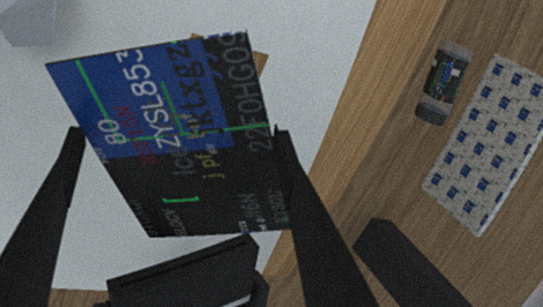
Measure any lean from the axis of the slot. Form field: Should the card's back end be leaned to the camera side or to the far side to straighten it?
The back end should be leaned 10° to the far side.

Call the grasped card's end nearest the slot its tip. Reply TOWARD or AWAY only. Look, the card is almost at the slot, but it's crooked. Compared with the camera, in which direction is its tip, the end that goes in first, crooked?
AWAY

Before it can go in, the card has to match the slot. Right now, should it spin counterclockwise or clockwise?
counterclockwise

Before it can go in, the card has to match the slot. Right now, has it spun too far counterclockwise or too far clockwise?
clockwise

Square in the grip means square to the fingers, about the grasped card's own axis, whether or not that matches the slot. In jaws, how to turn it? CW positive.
-7°

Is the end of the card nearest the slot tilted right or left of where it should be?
right

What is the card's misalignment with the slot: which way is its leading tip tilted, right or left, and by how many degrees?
Right, 16 degrees

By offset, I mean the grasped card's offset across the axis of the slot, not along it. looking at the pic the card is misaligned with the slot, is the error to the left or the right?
to the right
